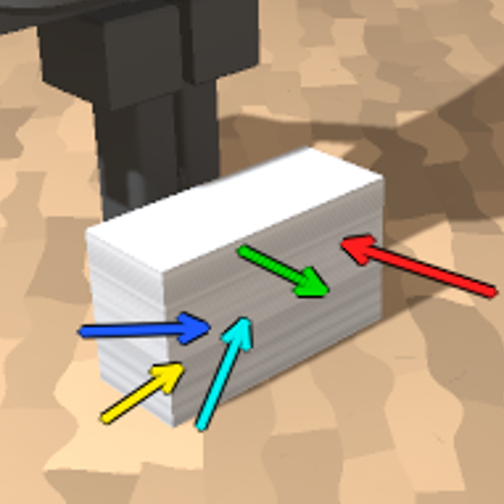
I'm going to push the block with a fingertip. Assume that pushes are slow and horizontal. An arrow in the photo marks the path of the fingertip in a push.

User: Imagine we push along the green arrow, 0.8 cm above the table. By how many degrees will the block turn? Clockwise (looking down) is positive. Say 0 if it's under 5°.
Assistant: 32
